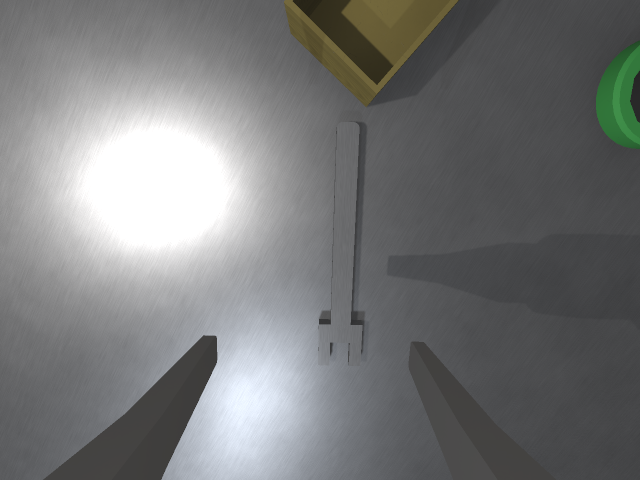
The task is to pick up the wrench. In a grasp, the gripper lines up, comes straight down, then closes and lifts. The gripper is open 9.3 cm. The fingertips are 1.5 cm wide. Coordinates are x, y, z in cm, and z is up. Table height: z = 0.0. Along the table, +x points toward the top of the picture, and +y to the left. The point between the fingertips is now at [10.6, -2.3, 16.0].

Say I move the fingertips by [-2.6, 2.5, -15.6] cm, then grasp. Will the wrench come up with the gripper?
No.

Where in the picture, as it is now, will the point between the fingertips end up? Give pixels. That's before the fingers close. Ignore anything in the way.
[290, 287]

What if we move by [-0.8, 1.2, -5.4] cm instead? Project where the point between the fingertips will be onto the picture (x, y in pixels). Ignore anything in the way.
[295, 316]

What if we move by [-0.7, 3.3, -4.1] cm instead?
[260, 324]

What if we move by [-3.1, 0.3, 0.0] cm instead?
[307, 406]

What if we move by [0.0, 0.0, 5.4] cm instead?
[310, 439]

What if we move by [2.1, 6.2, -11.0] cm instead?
[237, 251]

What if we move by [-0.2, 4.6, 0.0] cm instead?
[218, 353]

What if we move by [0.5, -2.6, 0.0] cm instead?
[366, 342]
